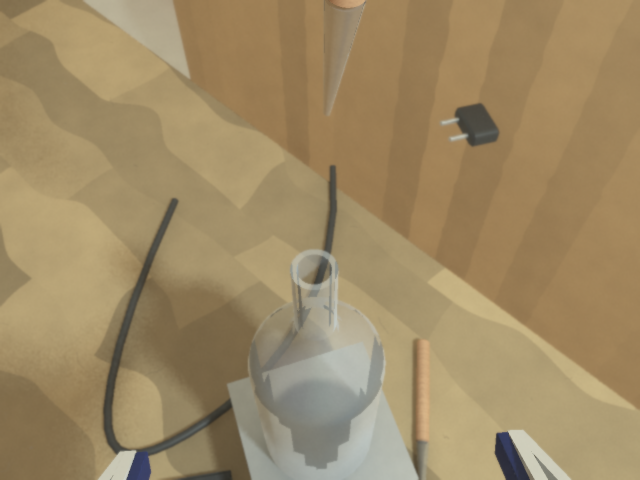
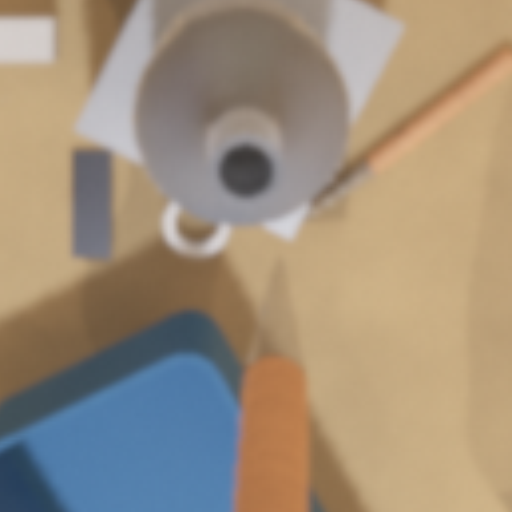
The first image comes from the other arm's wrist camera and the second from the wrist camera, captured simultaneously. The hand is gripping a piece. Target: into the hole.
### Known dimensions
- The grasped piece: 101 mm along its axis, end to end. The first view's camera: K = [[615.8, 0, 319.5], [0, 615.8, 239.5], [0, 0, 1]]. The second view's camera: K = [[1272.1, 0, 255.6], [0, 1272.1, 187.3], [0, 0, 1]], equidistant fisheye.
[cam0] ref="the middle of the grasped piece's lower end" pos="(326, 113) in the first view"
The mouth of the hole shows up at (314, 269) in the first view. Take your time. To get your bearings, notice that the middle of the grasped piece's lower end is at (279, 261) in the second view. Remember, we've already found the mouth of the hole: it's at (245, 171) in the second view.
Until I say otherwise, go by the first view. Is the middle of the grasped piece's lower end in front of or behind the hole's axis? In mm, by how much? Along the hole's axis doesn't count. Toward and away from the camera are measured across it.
behind, 2.0 mm

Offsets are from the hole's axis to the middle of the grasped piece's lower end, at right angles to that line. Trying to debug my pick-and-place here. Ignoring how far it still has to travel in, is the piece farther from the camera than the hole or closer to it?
Farther

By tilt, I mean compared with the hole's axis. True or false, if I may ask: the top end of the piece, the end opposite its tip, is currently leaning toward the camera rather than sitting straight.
True

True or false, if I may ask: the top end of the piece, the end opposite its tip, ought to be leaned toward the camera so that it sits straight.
False

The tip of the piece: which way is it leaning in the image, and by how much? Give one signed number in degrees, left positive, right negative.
5°

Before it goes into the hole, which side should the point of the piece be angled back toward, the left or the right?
It should be angled back toward the right.

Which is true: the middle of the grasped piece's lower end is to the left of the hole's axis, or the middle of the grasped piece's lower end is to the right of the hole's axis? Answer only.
right

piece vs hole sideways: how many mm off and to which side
3.8 mm, right
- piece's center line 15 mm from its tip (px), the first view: (333, 69)
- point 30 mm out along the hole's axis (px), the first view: (312, 210)
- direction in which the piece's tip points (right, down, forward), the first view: [-0.09, 0.43, 0.90]
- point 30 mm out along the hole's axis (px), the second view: (248, 203)
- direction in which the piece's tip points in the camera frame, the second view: [0.03, -0.38, 0.93]
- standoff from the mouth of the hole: 64.2 mm
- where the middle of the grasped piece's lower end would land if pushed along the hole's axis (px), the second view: (266, 177)
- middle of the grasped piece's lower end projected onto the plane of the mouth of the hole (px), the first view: (326, 263)

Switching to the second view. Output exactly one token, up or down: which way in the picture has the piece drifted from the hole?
down

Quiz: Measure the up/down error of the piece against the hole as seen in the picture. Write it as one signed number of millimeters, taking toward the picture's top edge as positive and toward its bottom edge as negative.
-1.3 mm
